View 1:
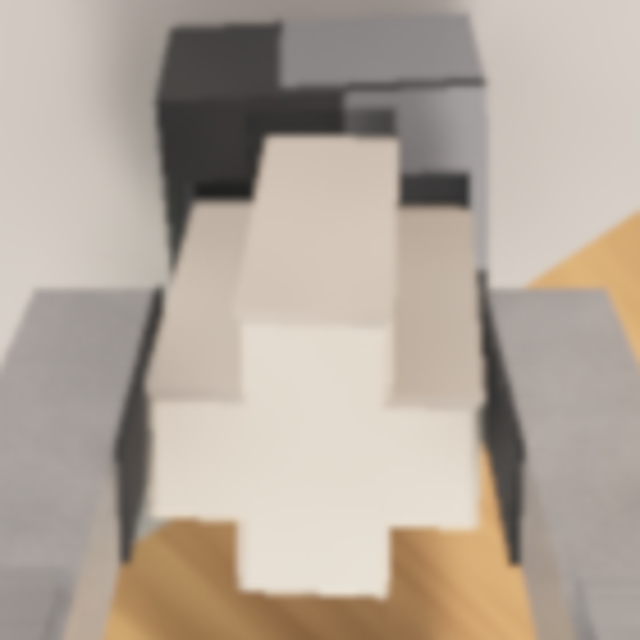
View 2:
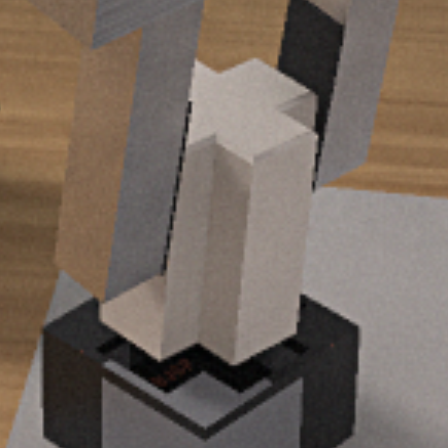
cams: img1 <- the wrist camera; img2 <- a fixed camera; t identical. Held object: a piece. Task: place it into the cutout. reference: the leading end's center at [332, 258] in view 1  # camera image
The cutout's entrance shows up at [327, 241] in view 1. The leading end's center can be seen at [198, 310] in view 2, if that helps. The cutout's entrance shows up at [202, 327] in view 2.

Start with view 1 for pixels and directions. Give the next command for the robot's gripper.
Swing the piece's tail end 3 degrees right, pivoting on its leading end. Twist it 3 degrees counterclockwise, as seen from its tail end. Then push it straight in.
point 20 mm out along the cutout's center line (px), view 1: [329, 331]
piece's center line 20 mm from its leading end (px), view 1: [323, 349]
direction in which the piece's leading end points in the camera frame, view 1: [0.07, -0.42, 0.91]
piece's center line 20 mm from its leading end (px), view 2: [207, 209]
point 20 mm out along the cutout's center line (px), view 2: [204, 229]
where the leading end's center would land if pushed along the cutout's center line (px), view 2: [198, 327]
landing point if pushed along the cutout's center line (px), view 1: [332, 243]
